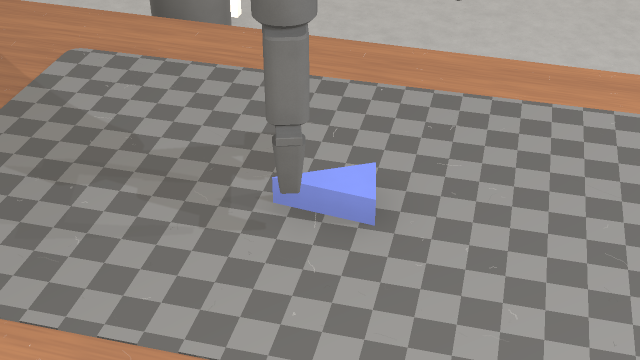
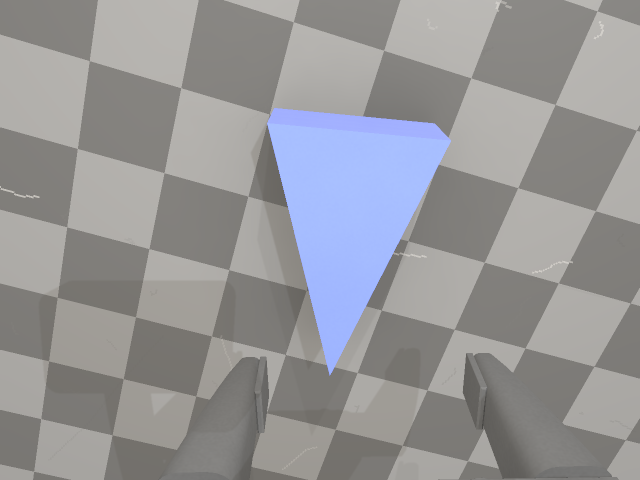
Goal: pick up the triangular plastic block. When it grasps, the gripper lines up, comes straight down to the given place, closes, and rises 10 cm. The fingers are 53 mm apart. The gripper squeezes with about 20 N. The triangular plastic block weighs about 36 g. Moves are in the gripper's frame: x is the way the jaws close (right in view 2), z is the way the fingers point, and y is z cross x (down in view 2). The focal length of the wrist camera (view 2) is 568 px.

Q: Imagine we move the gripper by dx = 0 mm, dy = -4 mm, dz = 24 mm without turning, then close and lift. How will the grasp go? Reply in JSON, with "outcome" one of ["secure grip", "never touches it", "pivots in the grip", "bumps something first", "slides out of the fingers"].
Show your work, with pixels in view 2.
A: Open fingertips: [273, 318] and [446, 315]
Their height above the table: 15 mm
Way in: clear.
The fingers overlap it by 8 mm from their tips.
Width at the pads: 13 mm
Once gripped, the pads press on it about 15° from head-on.
Weight: about 36 g
Center of mass: [346, 209], 34 mm horizontally from the middle of where it's gripped
The pads can hold that.
Answer: {"outcome": "secure grip"}
